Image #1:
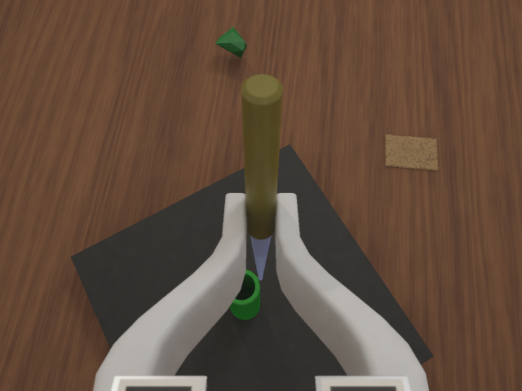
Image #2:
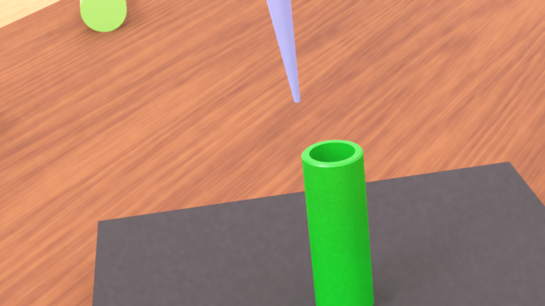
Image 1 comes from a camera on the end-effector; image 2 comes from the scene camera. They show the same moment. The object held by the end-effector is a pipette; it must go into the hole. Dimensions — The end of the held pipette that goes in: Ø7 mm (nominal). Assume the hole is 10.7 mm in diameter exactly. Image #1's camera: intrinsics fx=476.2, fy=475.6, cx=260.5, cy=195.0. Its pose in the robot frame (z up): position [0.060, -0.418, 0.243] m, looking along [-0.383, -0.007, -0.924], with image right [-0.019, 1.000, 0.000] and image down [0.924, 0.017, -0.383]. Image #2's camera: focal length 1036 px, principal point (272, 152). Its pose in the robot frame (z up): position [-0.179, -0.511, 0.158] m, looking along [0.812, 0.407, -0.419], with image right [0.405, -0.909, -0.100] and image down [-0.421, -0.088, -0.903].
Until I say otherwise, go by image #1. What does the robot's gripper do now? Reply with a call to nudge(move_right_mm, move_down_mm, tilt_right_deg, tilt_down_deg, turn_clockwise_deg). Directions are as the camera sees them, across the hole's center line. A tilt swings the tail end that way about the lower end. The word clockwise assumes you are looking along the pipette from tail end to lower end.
nudge(-7.4, 0.3, 0, 10, 0)
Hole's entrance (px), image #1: (241, 286)
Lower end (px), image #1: (260, 278)
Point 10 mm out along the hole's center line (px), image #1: (240, 281)
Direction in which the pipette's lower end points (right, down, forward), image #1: [0.00, 0.54, 0.84]
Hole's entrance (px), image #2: (332, 152)
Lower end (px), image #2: (297, 100)
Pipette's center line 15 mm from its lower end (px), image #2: (286, 43)
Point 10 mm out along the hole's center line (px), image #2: (328, 112)
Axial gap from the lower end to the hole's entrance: 12.5 mm
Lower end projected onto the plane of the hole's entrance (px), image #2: (302, 150)
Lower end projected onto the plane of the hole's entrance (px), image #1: (260, 285)
